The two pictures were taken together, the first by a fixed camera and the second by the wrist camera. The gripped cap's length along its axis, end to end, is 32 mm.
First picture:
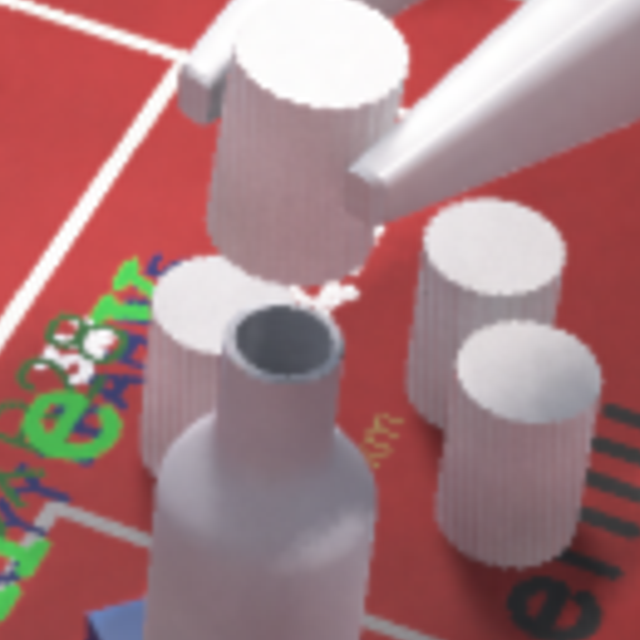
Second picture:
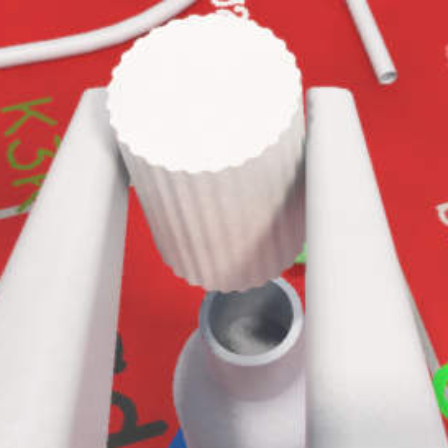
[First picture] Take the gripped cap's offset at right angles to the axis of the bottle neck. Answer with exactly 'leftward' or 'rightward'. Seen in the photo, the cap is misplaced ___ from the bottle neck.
leftward
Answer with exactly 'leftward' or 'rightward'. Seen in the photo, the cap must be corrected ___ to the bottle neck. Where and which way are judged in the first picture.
rightward
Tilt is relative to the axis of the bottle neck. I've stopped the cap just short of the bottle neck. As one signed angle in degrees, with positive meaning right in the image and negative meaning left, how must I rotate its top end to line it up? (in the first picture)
-3°
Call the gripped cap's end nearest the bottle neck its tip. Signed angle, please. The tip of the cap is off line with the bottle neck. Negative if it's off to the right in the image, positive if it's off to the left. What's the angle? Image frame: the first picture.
3°
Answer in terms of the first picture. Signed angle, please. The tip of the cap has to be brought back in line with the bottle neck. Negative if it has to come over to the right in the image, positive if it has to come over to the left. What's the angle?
-3°
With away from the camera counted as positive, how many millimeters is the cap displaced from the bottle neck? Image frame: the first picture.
-4 mm
